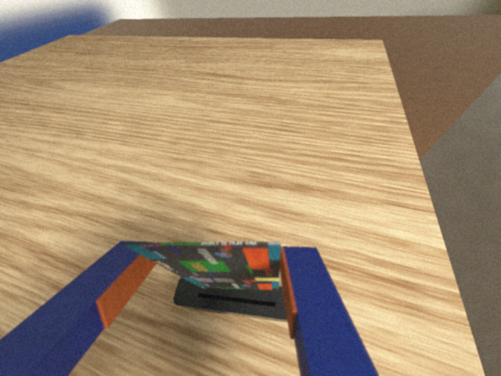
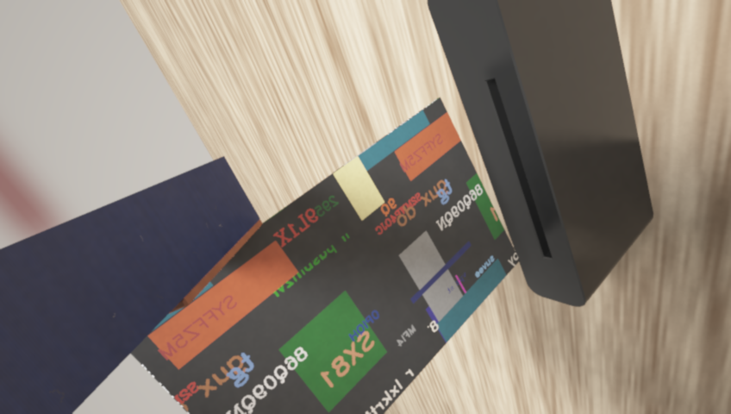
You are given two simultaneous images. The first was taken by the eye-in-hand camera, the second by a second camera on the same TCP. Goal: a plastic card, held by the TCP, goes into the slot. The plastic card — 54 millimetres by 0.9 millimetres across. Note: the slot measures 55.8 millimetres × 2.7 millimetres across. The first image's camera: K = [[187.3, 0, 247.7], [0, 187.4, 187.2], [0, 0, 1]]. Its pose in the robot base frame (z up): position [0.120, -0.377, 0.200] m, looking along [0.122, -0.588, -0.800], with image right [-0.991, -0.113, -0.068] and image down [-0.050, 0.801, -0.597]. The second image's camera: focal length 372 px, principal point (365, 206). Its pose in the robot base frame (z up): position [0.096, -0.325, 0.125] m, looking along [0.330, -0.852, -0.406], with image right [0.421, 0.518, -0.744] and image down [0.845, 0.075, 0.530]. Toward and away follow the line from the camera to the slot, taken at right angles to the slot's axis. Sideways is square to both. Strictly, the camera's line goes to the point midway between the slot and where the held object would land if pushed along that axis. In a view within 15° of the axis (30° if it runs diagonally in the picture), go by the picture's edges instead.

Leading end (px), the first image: (239, 288)
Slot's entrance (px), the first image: (235, 299)
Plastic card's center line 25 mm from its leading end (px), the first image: (232, 280)
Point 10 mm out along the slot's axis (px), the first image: (234, 297)
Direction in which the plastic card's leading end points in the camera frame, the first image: [0.12, 0.60, 0.79]
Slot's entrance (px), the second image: (521, 177)
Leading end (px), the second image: (482, 184)
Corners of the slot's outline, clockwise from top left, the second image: (485, 81), (494, 79), (551, 258), (543, 257)
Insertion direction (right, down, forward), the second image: [0.74, -0.53, 0.41]
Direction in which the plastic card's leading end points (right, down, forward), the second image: [0.72, -0.57, 0.39]
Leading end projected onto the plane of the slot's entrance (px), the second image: (500, 169)
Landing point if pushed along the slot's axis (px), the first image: (240, 290)

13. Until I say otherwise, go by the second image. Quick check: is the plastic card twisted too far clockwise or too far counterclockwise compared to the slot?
counterclockwise

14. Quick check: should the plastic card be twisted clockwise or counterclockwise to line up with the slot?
clockwise

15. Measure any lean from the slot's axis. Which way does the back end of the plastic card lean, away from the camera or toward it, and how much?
Away from the camera, 2 degrees.

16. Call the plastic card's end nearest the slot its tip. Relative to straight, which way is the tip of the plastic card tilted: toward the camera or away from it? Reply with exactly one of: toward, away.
toward

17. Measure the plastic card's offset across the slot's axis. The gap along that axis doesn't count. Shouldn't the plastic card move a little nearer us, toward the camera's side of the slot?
Yes

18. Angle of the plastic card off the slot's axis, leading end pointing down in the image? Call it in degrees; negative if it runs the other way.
-3

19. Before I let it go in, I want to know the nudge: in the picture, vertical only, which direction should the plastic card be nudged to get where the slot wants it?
Down

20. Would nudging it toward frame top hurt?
Yes

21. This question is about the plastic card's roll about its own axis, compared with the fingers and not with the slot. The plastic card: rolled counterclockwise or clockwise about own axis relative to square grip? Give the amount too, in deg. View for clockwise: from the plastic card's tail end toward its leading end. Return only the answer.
0°
